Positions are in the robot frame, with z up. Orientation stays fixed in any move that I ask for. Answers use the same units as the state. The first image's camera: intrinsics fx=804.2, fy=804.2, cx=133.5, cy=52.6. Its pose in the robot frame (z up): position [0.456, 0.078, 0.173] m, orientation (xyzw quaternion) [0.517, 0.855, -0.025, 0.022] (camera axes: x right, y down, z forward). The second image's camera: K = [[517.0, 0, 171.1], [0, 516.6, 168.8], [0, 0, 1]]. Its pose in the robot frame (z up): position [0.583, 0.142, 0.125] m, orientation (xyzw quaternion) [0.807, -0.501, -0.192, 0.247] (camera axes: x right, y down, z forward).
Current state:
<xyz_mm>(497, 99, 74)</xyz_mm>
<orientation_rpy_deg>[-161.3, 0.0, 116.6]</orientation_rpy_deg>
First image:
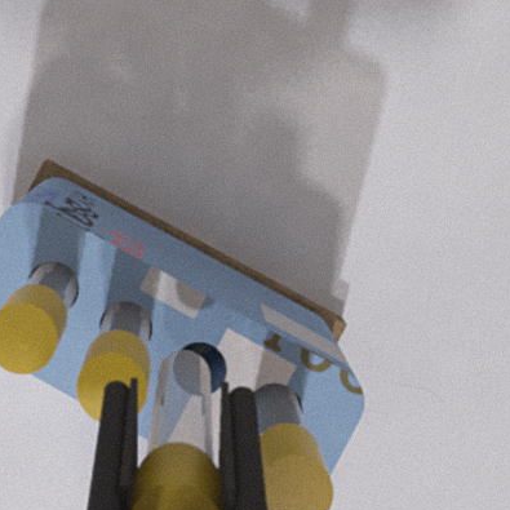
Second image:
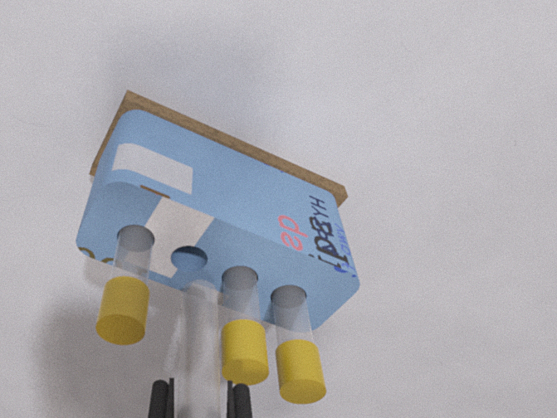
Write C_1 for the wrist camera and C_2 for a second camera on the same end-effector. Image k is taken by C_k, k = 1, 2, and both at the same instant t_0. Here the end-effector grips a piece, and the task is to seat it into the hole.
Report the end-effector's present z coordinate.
74 mm

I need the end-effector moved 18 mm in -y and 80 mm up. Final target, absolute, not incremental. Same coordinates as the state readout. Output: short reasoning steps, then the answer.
Now at (497, 99, 74)
Move by (0, -18, 80)
x: 497 + 0 = 497
y: 99 - 18 = 81
z: 74 + 80 = 154
Answer: (497, 81, 154)
